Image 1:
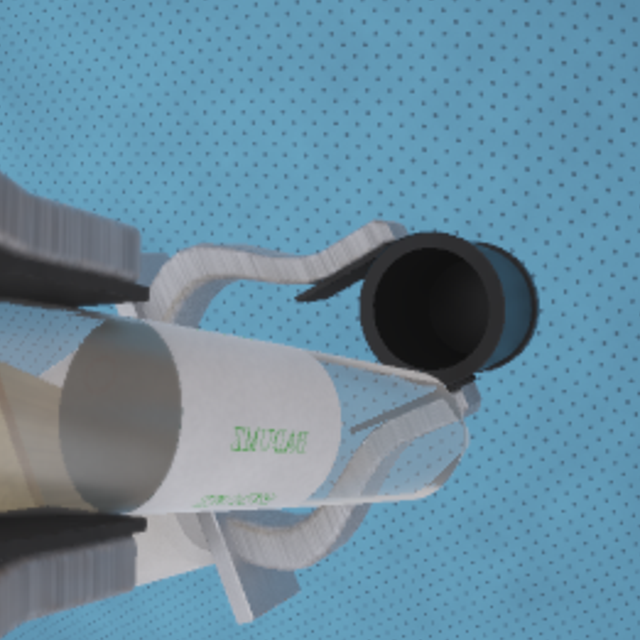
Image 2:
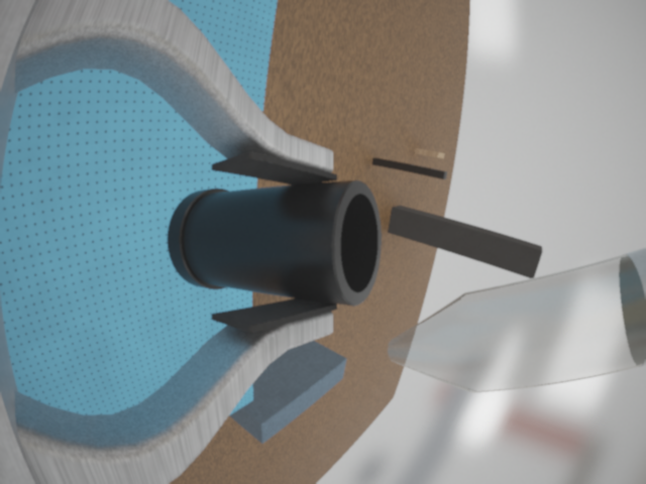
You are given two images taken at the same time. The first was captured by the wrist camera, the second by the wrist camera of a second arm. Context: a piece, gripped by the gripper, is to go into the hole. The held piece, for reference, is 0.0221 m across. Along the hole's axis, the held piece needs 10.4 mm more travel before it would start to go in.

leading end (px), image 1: x=457, y=438
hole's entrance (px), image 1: x=430, y=308
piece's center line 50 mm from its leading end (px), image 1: x=299, y=428
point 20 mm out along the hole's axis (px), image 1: x=404, y=310
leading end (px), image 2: x=393, y=350
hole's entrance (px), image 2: x=362, y=243
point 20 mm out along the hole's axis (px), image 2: x=441, y=245
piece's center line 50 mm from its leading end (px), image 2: x=609, y=316
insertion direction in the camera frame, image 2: [-0.88, -0.03, 0.48]
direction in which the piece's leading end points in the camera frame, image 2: [-0.76, 0.24, 0.61]
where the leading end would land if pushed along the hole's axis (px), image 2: x=354, y=344
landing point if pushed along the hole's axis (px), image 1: x=467, y=430
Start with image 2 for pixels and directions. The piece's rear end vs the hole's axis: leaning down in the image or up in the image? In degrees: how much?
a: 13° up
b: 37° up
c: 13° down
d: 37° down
a
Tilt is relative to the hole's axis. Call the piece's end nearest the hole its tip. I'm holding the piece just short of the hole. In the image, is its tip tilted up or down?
Down
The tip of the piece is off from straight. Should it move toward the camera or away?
toward
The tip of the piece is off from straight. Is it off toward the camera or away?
away
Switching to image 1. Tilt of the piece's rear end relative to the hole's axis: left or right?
left
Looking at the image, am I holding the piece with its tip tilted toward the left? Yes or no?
No
